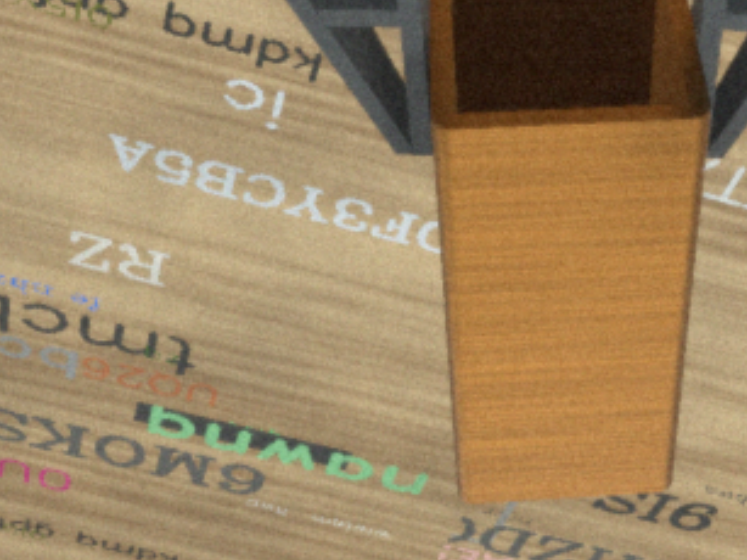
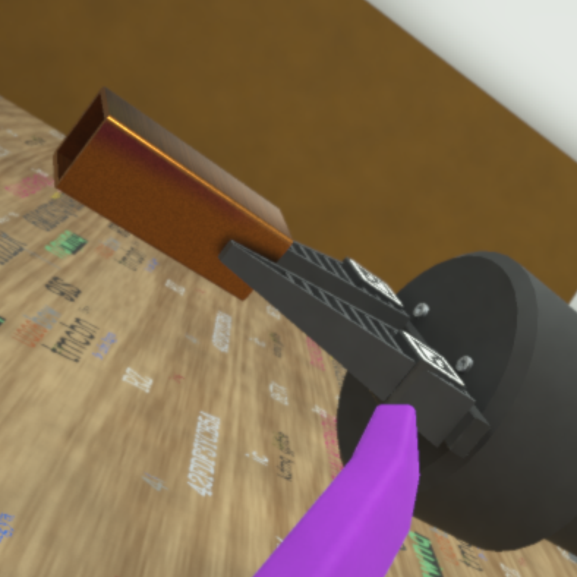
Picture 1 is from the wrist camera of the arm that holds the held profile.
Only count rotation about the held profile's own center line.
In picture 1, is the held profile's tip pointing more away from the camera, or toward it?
Away
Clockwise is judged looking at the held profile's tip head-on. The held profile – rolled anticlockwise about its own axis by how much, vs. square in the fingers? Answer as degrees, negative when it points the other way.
-5
